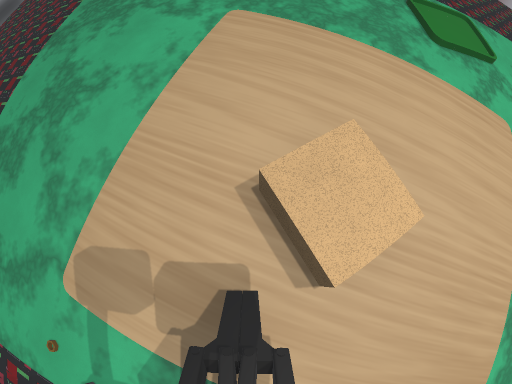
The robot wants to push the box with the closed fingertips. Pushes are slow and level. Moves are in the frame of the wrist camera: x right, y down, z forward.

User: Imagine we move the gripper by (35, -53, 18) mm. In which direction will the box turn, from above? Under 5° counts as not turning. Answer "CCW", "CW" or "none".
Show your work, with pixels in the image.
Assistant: The push goes from (242, 298) to (297, 211).
In the image, it goes mostly up.
The center of mass is at (339, 202). Projected to the push's height, it's at (336, 205).
The push's line passes left of the center of mass.
Pushing up, left of the center of mass, turns it clockwise.
Answer: CW

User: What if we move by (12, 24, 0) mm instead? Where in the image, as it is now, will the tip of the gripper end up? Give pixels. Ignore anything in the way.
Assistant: (262, 331)

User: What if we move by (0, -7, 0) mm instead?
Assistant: (242, 288)
